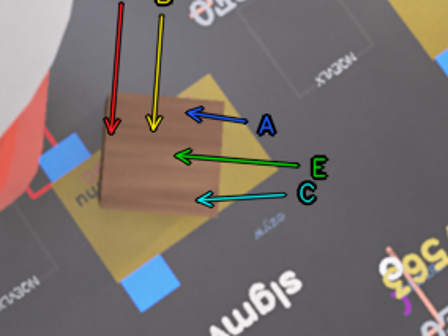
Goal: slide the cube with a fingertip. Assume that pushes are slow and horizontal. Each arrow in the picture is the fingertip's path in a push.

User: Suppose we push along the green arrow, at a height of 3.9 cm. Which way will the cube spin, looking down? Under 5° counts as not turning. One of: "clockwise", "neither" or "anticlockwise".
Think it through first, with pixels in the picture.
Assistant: The push goes from (297, 165) to (176, 155).
In the picture, it goes mostly left.
The center of mass is at (155, 154). Projected to the push's height, it's at (161, 154).
The push's line passes through the center of mass.
Pushing left, through the center of mass, slides it with almost no turn.
Answer: neither
